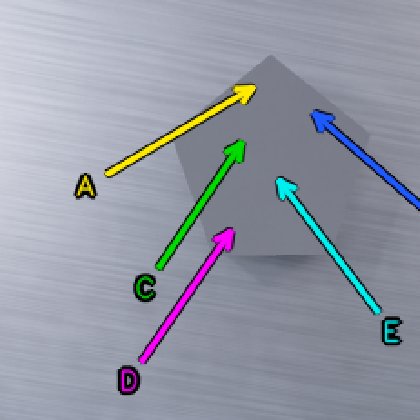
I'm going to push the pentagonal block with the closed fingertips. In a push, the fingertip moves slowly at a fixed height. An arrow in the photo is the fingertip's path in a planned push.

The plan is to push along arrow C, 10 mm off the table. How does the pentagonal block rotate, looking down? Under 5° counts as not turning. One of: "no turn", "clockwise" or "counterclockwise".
clockwise
